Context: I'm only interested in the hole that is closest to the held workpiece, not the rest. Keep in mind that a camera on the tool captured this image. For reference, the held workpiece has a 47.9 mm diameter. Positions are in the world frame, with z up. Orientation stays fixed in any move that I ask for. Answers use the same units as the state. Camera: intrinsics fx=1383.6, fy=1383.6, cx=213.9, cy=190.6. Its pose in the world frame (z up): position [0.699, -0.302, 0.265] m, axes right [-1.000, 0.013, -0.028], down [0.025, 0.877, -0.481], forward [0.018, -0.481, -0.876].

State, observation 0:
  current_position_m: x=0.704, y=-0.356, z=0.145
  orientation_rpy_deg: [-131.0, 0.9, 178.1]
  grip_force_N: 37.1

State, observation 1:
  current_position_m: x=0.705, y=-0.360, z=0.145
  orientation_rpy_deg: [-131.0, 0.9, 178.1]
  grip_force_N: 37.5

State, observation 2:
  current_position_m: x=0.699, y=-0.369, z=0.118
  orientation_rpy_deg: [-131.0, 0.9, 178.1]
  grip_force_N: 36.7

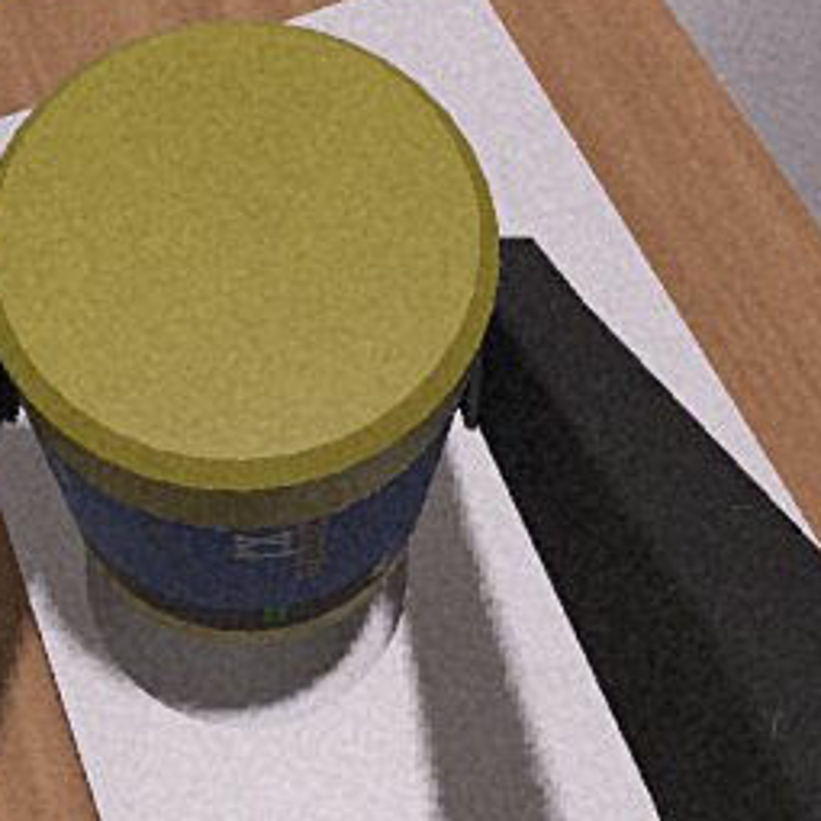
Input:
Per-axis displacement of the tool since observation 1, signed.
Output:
x=-0.006, y=-0.009, z=-0.027
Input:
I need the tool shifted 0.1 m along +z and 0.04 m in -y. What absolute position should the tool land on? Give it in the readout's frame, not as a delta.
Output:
x=0.699, y=-0.409, z=0.218
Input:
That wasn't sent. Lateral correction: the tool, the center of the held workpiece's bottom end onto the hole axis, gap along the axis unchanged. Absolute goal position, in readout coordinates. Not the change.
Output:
x=0.699, y=-0.367, z=0.118
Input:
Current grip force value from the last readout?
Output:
36.7 N
